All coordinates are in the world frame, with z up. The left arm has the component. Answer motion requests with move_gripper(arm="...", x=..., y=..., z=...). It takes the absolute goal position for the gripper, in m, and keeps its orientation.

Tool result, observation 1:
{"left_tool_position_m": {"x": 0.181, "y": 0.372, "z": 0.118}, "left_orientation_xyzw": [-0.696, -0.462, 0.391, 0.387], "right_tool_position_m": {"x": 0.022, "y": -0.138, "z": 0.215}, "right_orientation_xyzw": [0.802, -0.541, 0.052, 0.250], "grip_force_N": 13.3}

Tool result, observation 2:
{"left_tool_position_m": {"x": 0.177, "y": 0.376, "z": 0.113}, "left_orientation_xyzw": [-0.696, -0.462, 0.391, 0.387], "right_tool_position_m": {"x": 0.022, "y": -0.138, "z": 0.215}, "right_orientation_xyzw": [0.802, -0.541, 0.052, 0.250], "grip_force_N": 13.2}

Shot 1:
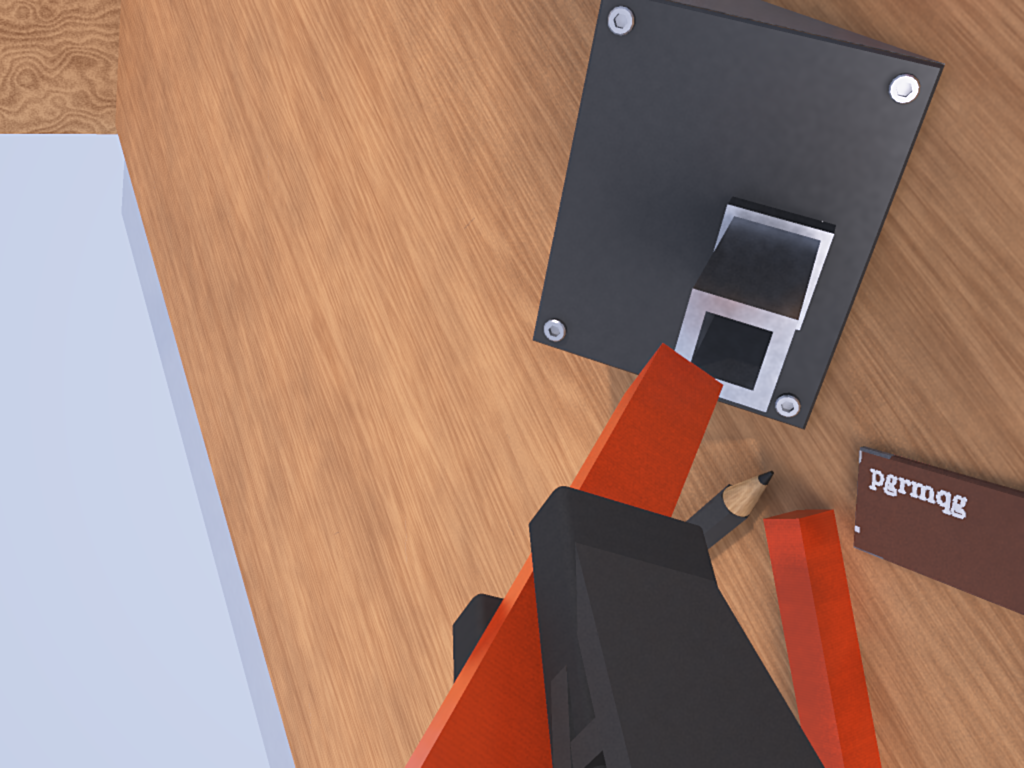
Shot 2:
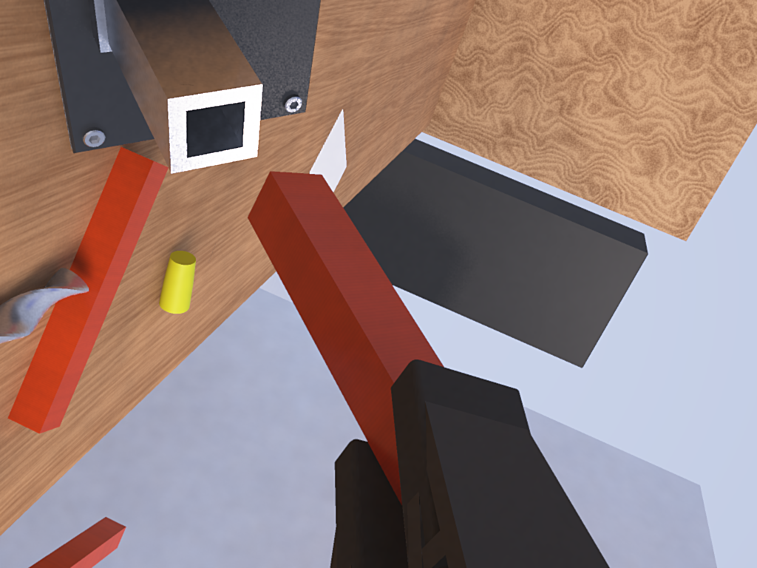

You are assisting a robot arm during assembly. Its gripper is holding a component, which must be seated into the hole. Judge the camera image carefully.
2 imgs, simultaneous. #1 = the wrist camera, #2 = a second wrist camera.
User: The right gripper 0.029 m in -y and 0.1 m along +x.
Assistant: move_gripper(arm="right", x=0.122, y=-0.167, z=0.215)
